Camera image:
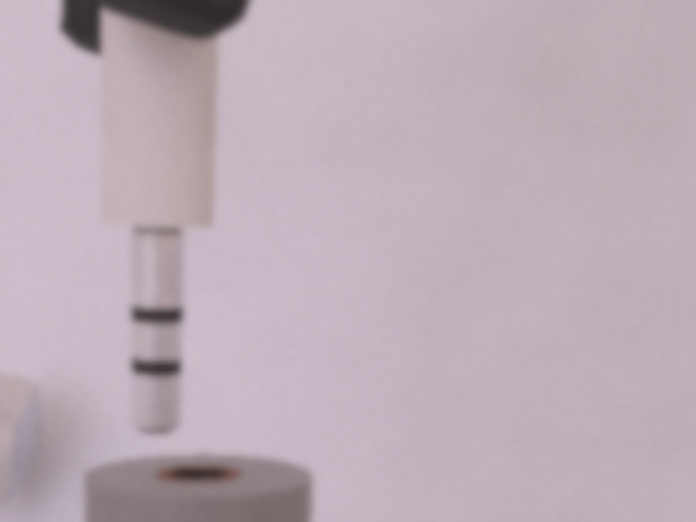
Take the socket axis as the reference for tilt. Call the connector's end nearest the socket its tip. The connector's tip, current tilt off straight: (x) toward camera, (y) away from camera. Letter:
y
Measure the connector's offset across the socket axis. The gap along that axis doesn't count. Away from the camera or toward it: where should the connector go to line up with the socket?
Toward it
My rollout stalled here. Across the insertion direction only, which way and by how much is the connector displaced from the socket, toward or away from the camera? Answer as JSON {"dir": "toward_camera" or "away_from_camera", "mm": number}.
{"dir": "away_from_camera", "mm": 2.1}
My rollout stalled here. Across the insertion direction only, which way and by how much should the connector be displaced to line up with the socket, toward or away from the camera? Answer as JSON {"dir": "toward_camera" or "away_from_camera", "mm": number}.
{"dir": "toward_camera", "mm": 2.1}
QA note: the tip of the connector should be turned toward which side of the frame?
Right
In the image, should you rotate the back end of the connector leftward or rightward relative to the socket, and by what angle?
Leftward, 2°
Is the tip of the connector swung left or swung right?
It's swung left.
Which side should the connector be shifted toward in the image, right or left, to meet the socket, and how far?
Right, 3.0 mm
